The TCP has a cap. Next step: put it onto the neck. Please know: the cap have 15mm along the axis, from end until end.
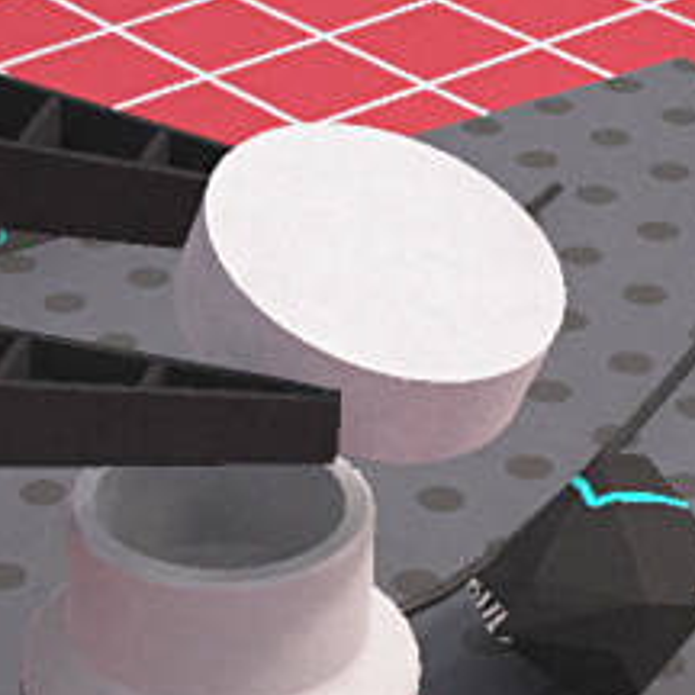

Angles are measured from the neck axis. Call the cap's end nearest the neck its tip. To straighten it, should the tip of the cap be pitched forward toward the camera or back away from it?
The tip should be pitched forward toward the camera.
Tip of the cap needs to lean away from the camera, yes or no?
No
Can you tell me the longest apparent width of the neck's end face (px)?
296 px
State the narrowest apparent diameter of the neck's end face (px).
158 px
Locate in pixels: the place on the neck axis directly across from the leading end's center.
(220, 312)
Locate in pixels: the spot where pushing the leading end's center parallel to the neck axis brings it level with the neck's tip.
(344, 519)
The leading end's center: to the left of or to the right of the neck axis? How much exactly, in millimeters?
Right, 16.3 mm
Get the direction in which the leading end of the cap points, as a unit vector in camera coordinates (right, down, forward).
[-0.22, 0.72, 0.66]
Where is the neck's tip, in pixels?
(219, 499)
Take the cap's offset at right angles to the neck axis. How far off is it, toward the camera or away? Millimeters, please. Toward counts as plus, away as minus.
+4.1 mm
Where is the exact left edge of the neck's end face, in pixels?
(72, 496)
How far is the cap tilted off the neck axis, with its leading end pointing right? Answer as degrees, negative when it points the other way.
-16.6
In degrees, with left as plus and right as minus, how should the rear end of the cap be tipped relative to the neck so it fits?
+16.6°
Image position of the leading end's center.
(349, 330)
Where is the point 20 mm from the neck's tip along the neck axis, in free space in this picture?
(220, 368)
